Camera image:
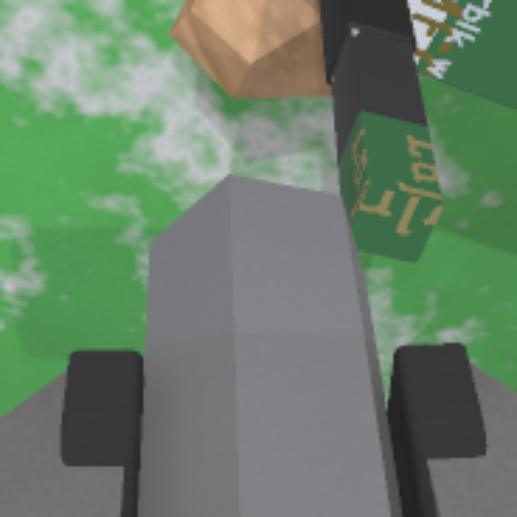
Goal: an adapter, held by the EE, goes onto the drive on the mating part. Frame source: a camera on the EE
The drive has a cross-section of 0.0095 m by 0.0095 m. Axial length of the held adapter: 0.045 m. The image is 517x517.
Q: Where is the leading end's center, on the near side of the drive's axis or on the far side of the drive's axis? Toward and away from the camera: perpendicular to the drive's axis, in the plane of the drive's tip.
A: near side
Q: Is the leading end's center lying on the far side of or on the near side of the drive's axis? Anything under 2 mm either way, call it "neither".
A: near side
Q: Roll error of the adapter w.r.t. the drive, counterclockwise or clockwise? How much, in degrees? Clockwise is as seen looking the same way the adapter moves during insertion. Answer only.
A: 1° counterclockwise
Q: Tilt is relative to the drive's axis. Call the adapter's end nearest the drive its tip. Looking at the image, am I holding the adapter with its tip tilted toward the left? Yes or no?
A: Yes
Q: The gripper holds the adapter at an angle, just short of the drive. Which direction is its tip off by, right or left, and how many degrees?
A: Left, 3 degrees
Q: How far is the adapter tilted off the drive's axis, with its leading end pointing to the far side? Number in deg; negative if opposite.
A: 1
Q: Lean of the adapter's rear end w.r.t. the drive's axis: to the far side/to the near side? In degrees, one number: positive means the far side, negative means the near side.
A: -1
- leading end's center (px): (259, 260)
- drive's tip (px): (393, 225)
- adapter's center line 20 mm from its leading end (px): (268, 402)
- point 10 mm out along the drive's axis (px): (400, 282)
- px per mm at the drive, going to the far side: 6.7
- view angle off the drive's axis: 39°
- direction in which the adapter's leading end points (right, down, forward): [0.03, -0.53, 0.85]
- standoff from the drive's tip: 17.4 mm
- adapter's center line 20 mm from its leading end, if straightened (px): (256, 406)
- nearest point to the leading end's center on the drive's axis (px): (405, 328)
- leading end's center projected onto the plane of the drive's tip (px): (260, 159)
